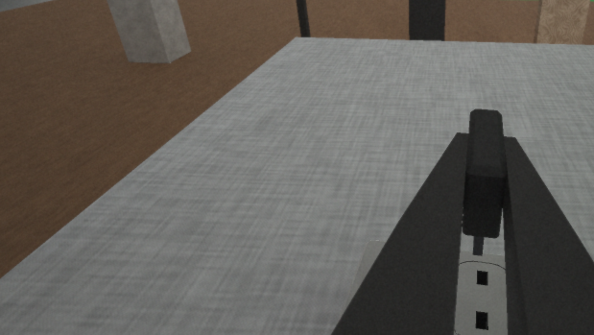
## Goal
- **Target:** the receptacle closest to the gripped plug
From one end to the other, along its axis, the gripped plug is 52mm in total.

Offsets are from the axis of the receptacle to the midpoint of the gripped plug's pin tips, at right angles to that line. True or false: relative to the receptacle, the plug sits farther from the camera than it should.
True

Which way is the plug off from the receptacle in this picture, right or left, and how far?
Left, 5.1 mm
